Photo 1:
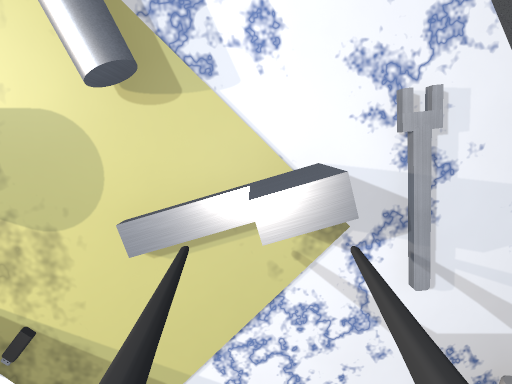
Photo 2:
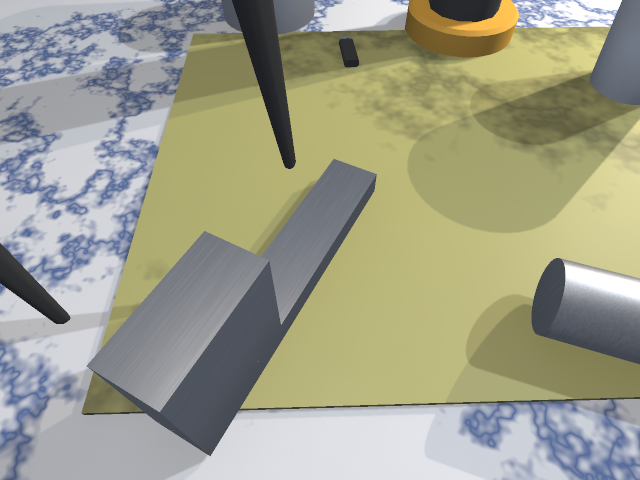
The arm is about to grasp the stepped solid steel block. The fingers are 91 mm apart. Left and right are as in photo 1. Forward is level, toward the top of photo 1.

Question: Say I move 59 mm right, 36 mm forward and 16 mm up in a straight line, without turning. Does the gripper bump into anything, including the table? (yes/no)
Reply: no
